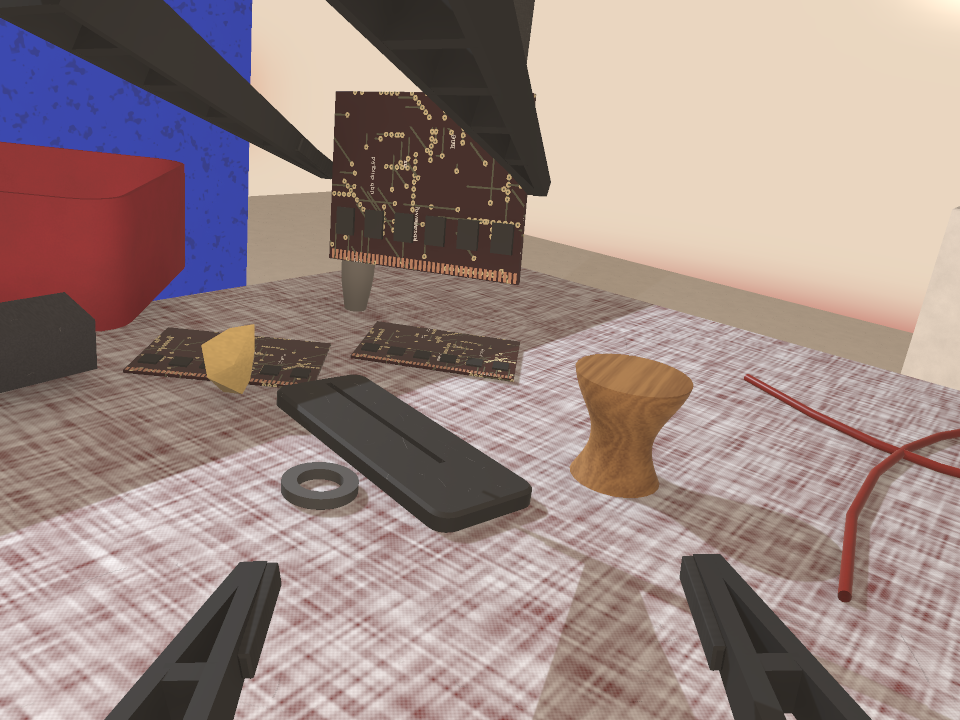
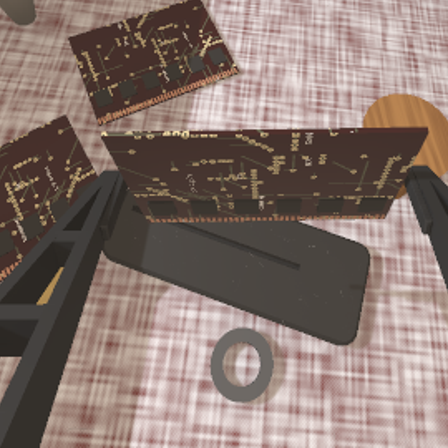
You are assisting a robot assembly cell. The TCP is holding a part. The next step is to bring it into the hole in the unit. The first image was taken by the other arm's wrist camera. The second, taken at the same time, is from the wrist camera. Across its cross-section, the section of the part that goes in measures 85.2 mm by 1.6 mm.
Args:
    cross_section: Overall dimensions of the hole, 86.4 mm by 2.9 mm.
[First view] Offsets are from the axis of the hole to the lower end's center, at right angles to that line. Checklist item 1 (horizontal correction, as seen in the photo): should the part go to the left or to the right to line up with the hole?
Left

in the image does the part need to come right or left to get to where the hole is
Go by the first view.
left

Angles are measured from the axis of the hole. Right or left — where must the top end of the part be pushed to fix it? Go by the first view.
It must be pushed to the right.

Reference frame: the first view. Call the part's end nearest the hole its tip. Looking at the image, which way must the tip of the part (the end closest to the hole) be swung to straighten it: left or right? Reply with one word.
left

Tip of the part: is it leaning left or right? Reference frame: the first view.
Right.

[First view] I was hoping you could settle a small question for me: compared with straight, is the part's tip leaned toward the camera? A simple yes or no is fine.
Yes

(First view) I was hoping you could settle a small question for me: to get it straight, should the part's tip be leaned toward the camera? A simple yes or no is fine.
No

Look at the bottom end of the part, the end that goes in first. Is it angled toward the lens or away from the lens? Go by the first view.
toward

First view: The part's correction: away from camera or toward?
Away from the camera.
